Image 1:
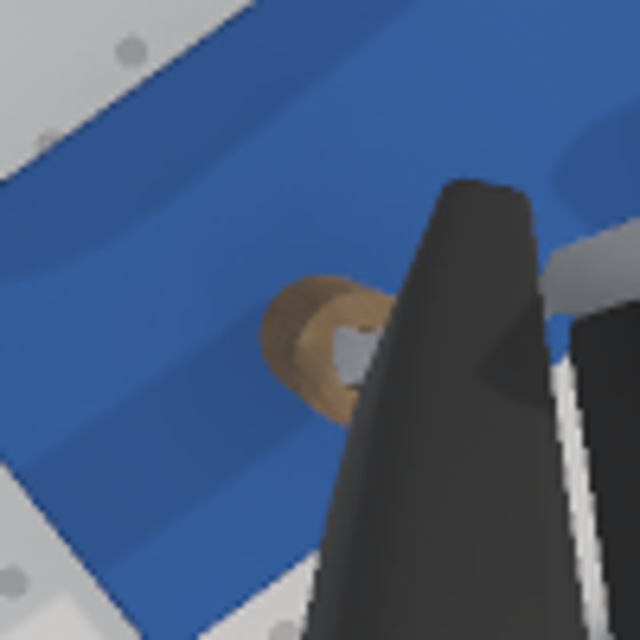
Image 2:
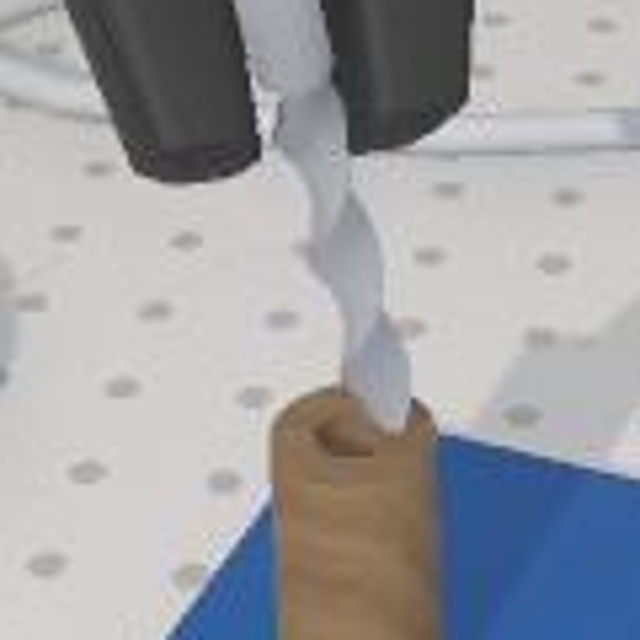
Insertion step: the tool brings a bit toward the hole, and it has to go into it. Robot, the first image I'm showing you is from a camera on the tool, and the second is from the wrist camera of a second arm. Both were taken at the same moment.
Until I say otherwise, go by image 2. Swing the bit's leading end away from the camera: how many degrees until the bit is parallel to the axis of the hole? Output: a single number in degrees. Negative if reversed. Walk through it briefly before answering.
If it were straight, the bit would be seen about 55° from end-on
It's seen about 36° from end-on
Its rear end leans 55 - 36 = 19° closer to the camera, so its leading end points farther from the camera
Final answer: -19

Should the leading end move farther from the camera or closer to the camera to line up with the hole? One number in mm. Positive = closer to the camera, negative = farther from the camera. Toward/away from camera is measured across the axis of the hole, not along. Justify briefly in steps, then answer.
Image 2: leading end at [383, 407], hole at [352, 433]
Image 1: leading end at [344, 355], hole at [366, 360]
Let g be the gap along the axis, d the offset away from image 2's camera, and s the offset to the right in image 2
s ≈ 2.3 mm
In image 2 it looks 1.8 mm out along the axis: 0.81 g + 0.59 d = 1.8
In image 1 it looks 0.5 mm across the axis (down is positive): 1.0 d + 0.05 s = 0.5
Solving: g = 1.9 mm, d = 0.4 mm
Final answer: 0.4

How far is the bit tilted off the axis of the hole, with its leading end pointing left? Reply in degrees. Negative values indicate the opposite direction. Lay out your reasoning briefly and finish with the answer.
Leading end at [383, 407]
30 mm back along its center line: [315, 148]
If it were straight, that would be at [372, 48]
The difference has a component of 60.2 px left
At about 14.38 px/mm, that's 60.2 / 14.38 = 4.2 mm
Its rear end leans asin(4.2 / 30) = 8° that way, so its leading end points right
Final answer: -8
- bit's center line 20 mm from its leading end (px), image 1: [453, 320]
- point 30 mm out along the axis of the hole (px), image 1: [438, 400]
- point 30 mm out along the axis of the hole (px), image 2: [340, 76]
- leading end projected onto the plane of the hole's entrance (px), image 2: [384, 428]
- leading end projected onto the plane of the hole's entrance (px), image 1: [340, 352]

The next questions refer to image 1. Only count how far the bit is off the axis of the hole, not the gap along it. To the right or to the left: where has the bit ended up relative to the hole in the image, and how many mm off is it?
To the left, 2.3 mm

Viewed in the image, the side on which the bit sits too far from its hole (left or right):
Left
